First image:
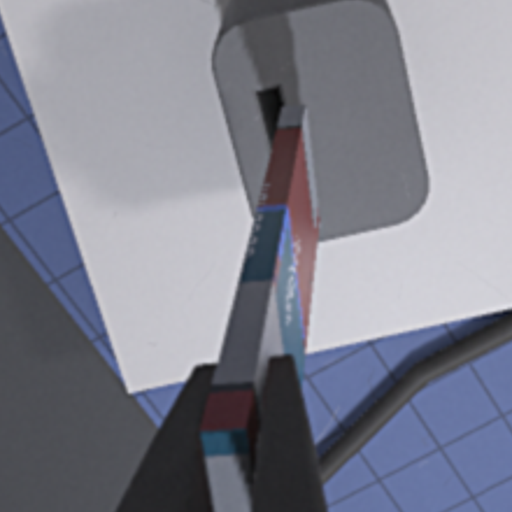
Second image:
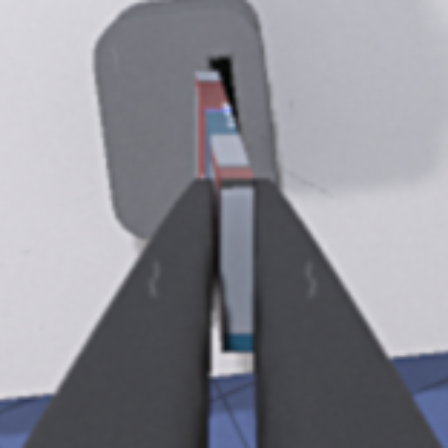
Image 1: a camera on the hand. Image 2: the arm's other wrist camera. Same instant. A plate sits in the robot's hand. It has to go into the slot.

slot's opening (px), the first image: (281, 146)
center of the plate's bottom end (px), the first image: (301, 165)
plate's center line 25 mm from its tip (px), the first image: (291, 227)
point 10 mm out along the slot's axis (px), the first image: (280, 165)
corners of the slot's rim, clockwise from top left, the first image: (255, 92), (279, 87), (306, 197), (284, 202)
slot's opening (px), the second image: (226, 113)
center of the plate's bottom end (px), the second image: (206, 128)
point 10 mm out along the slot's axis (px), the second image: (226, 122)
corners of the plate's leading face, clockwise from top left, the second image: (195, 71), (216, 71), (217, 184), (196, 185)
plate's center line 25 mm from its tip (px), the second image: (212, 156)
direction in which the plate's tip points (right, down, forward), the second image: [-0.07, -0.15, 0.99]
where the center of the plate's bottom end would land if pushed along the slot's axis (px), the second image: (208, 116)
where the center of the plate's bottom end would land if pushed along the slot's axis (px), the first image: (301, 140)
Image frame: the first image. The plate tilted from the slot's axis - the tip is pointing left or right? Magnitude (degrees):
4° right
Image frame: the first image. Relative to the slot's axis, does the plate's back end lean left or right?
left
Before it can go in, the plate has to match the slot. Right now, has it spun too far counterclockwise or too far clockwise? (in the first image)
clockwise
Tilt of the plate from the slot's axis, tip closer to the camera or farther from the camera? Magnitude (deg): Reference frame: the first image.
1° closer
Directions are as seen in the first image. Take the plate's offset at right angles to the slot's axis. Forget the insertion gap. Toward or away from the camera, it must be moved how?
Away from the camera
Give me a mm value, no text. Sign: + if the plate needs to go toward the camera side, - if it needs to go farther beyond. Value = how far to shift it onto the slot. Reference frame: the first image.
-1.2
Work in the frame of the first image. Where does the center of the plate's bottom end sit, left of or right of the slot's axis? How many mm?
3.9 mm right
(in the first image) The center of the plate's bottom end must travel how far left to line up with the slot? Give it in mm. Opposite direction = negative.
+3.9
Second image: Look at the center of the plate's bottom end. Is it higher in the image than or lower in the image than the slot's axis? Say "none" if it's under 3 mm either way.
none
